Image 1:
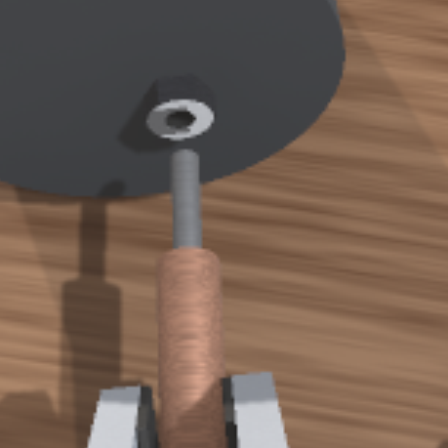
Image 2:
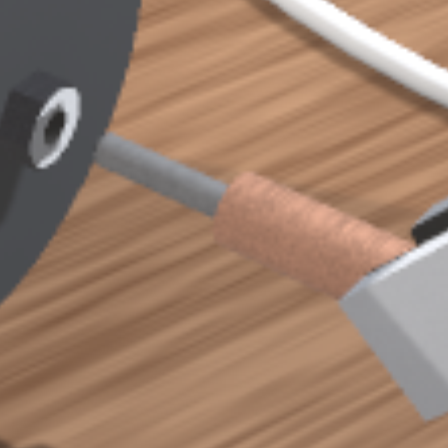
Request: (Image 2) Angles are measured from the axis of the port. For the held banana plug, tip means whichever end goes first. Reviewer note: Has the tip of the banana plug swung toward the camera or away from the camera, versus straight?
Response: The tip has swung 3.3° away from the camera.
